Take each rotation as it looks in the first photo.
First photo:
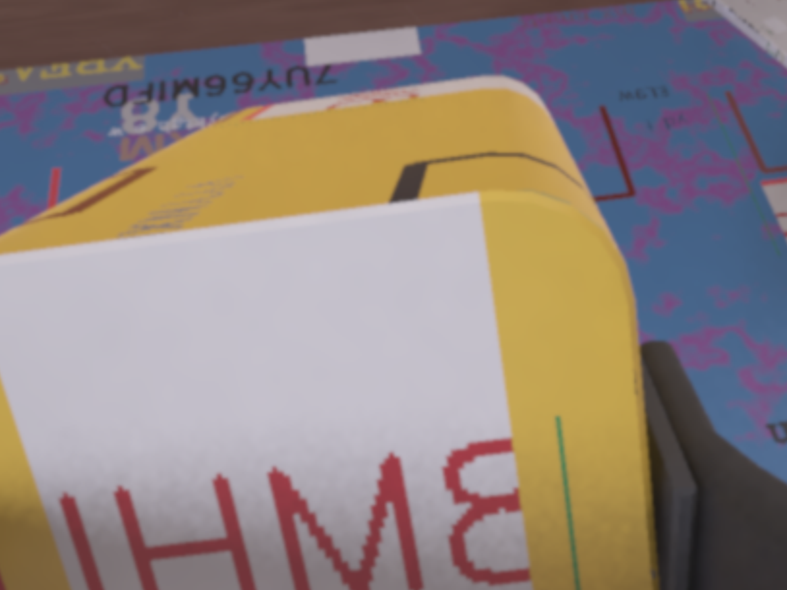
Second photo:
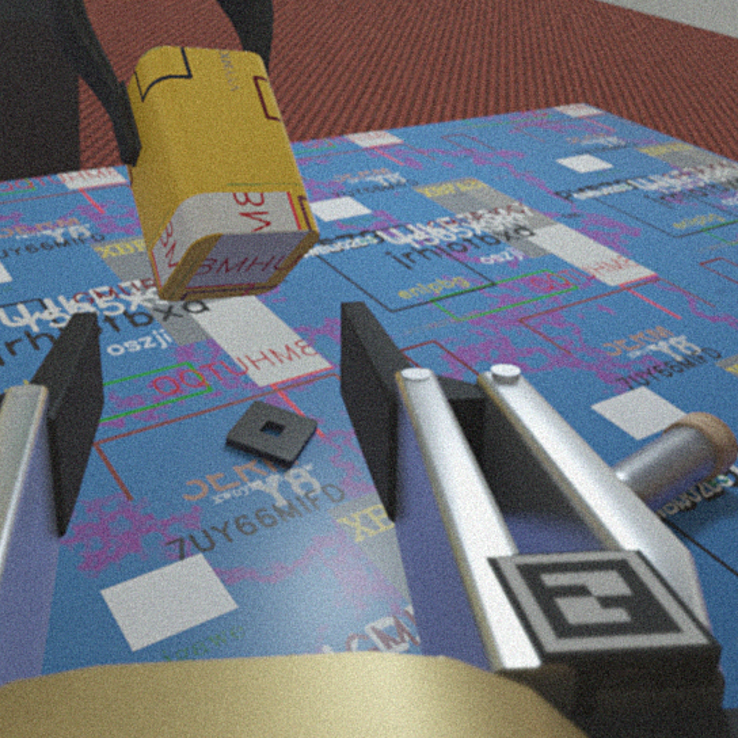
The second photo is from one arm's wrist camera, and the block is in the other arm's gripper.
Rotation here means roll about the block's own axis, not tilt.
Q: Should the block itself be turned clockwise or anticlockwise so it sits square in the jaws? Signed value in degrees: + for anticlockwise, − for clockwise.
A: -6.2
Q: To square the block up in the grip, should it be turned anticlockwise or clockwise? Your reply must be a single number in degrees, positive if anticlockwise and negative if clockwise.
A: -6.2
